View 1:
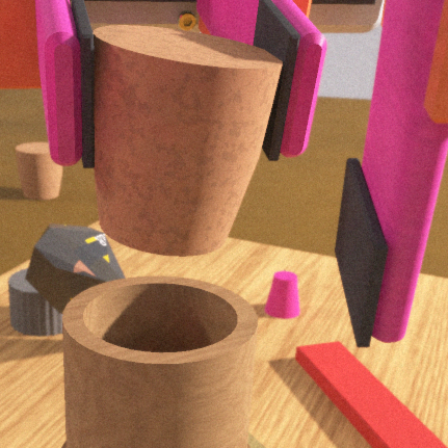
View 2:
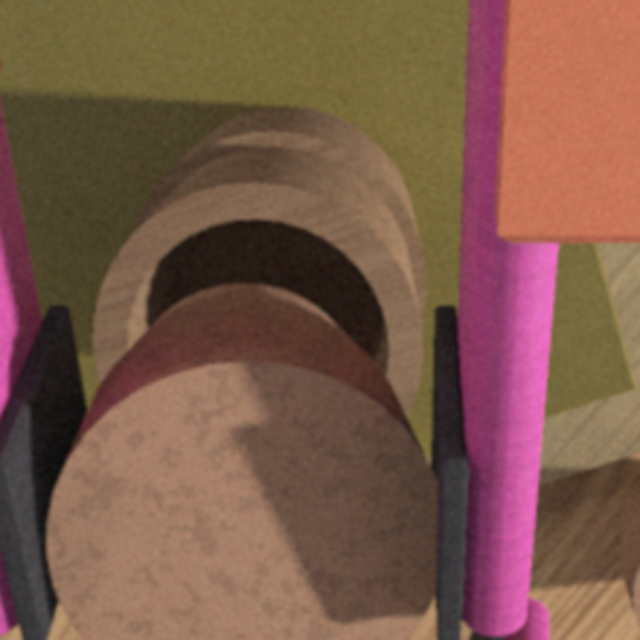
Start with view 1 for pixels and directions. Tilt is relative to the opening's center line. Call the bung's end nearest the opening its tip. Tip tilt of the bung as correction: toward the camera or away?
As correction, the tip should be tilted 3.4° toward the camera.
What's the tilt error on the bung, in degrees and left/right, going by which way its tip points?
5.9° left
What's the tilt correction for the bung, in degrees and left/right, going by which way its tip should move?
5.9° right
